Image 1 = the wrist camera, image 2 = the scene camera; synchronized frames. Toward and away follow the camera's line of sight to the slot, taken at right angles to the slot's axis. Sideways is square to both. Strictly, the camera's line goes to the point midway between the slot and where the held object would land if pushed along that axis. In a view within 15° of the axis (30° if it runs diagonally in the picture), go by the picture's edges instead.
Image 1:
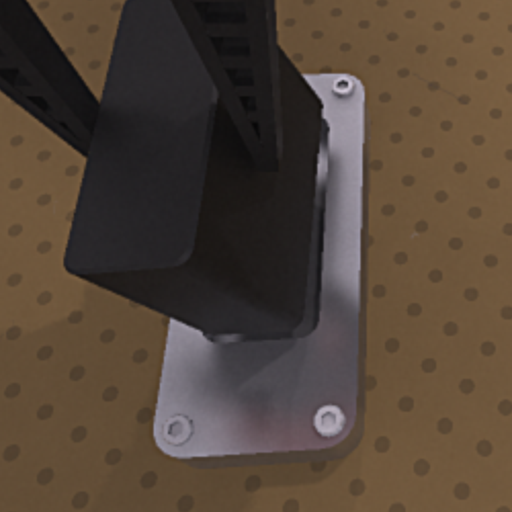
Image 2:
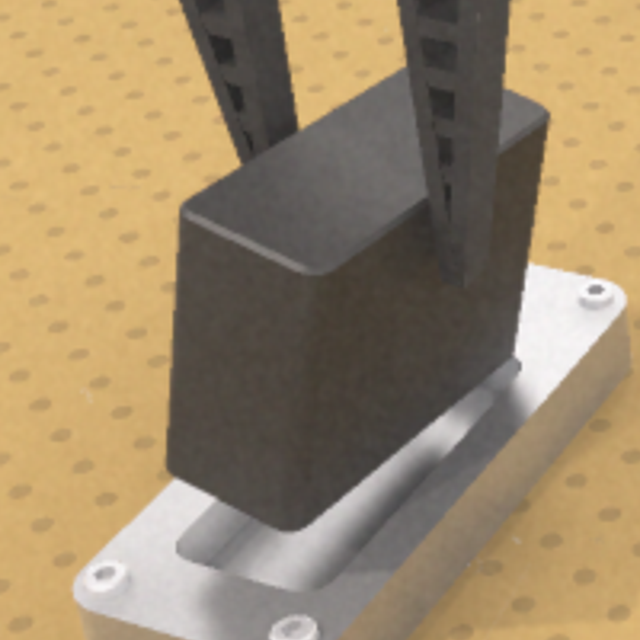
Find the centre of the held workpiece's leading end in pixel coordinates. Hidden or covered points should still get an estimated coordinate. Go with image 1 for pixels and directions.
(266, 210)
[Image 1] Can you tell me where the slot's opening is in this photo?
(270, 219)
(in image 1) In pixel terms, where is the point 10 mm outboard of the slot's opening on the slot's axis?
(259, 199)
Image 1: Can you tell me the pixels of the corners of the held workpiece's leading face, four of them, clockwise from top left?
(237, 109), (322, 99), (301, 327), (204, 333)
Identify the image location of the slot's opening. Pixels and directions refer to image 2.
(357, 451)
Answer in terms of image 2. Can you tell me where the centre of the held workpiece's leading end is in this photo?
(349, 408)
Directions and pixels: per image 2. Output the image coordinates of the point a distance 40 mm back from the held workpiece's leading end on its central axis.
(372, 187)
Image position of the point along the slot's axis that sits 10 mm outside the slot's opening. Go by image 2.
(348, 398)
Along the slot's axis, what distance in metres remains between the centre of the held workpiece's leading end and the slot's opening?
0.0071 m
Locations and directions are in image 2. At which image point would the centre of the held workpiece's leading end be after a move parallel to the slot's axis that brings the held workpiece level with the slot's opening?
(355, 445)
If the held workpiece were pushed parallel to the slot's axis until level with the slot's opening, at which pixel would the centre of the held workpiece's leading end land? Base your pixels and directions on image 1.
(274, 223)
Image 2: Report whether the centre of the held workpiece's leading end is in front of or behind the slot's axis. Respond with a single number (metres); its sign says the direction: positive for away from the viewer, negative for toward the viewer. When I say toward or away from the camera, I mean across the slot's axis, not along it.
0.0016
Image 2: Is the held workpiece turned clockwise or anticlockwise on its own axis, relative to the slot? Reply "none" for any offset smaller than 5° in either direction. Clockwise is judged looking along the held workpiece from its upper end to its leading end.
none
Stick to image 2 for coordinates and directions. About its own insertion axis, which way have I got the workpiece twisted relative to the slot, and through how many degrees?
Clockwise, through 4 degrees.
